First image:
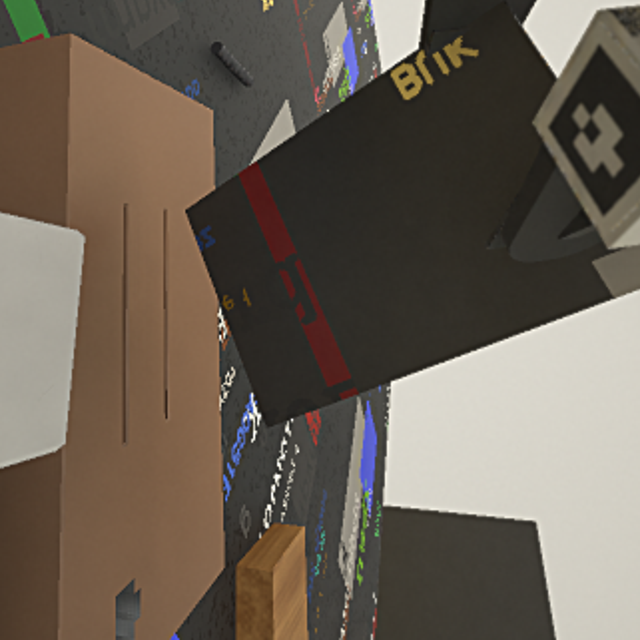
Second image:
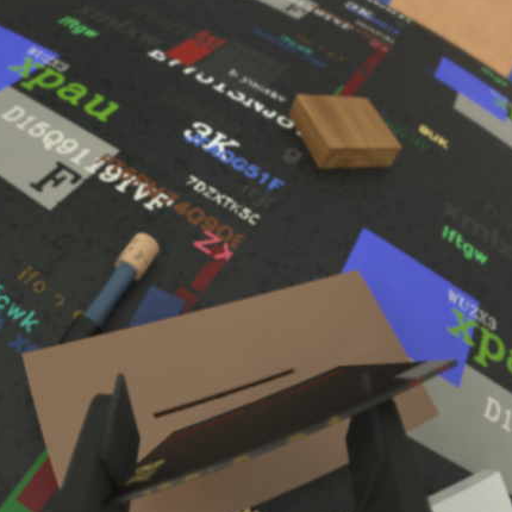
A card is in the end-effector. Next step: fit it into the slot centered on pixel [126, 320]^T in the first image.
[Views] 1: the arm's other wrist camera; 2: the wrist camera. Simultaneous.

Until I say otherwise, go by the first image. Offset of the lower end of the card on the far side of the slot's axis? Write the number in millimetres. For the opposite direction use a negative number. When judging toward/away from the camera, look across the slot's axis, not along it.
8
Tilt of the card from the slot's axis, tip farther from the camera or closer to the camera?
farther
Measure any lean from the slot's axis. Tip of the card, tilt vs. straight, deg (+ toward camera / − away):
-19°
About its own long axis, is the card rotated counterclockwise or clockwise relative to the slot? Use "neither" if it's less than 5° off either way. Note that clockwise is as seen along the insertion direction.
neither
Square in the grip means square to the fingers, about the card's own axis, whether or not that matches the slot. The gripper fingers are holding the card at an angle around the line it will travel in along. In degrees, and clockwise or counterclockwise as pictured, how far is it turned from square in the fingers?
22 degrees, counterclockwise
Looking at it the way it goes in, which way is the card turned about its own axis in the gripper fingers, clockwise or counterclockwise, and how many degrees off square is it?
22° counterclockwise
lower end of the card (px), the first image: (223, 311)
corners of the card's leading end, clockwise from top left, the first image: (186, 215), (188, 215), (266, 420), (263, 422)
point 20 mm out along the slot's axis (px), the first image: (202, 320)
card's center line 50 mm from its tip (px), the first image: (401, 217)
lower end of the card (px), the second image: (257, 401)
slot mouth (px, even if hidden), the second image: (250, 441)
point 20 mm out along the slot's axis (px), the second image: (268, 424)
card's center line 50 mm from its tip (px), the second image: (264, 417)
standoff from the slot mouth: 22 mm
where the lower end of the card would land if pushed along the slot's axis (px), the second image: (238, 421)
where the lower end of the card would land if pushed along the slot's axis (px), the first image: (144, 312)
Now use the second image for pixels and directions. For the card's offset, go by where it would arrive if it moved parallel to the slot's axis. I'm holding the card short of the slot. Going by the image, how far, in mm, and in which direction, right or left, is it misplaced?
4 mm, left
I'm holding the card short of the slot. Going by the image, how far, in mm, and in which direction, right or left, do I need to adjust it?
4 mm, right
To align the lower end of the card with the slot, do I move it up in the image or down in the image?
down
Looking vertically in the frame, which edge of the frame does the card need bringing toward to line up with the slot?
The bottom edge
